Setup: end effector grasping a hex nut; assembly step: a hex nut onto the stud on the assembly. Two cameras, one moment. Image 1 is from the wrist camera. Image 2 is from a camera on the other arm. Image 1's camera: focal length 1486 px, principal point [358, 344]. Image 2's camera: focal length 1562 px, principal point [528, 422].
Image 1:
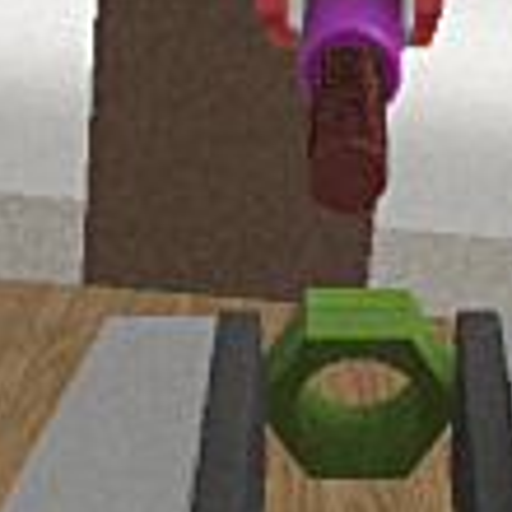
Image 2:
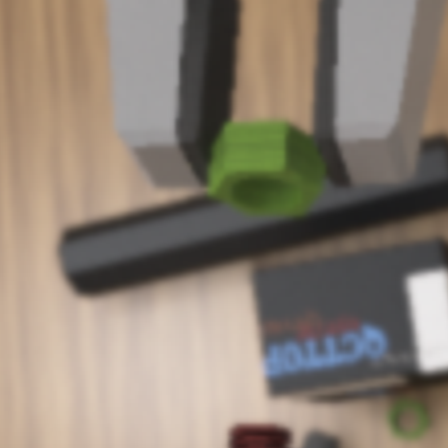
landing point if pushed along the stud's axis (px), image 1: [360, 187]
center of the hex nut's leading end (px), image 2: [265, 194]

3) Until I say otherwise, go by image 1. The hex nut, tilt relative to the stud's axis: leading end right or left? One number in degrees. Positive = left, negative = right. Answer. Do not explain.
0
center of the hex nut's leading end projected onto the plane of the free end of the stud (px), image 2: [252, 432]

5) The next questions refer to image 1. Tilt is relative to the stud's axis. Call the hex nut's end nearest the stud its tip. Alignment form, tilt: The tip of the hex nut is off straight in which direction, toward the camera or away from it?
The tip is off straight by 4° toward the camera.
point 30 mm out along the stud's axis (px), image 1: [339, 410]
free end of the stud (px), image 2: [260, 430]
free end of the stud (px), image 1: [346, 178]
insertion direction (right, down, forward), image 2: [-0.01, 0.96, -0.27]
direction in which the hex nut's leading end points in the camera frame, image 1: [0.00, -0.56, 0.83]
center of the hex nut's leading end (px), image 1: [358, 357]
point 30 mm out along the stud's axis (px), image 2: [277, 126]
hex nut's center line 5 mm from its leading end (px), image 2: [268, 147]

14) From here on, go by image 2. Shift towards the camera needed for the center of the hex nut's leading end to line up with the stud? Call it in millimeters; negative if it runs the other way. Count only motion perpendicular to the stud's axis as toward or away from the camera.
0.9

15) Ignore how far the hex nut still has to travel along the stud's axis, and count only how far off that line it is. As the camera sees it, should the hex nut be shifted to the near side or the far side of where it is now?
the near side

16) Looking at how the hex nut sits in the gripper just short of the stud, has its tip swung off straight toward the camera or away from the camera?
Its tip has swung 4° toward the camera.

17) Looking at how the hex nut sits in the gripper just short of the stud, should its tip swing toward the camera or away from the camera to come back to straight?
Its tip should swing 4° away from the camera.
